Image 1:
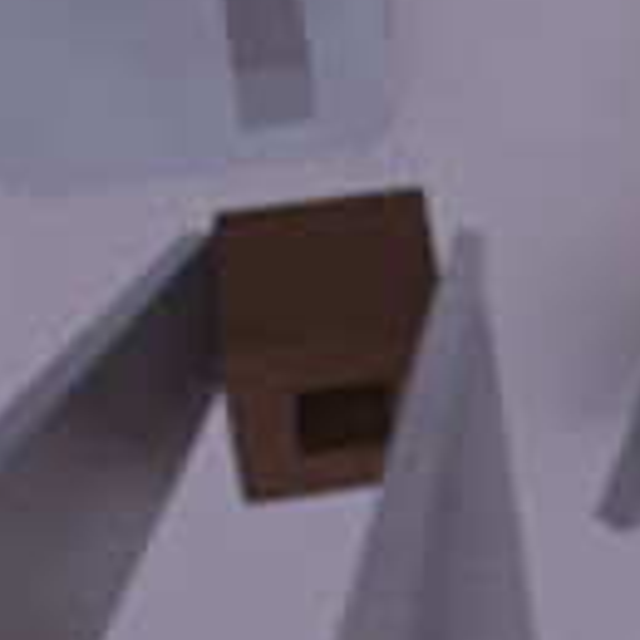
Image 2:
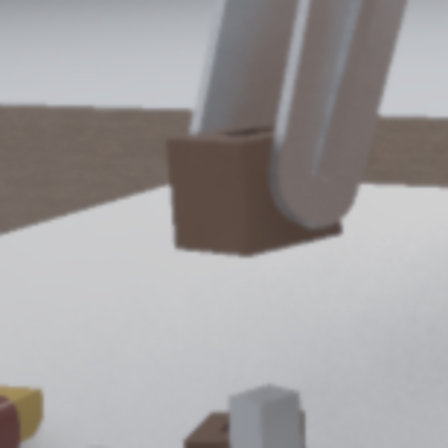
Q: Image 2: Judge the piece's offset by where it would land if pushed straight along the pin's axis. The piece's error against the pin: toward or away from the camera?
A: Toward
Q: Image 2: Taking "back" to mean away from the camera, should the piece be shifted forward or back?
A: back
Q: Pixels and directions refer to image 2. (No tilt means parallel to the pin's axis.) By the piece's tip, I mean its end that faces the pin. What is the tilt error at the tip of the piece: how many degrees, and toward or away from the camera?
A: 2.2° toward the camera
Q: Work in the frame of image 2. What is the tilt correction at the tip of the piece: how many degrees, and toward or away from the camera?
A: 2.2° away from the camera
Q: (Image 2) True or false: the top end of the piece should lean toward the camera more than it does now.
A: True
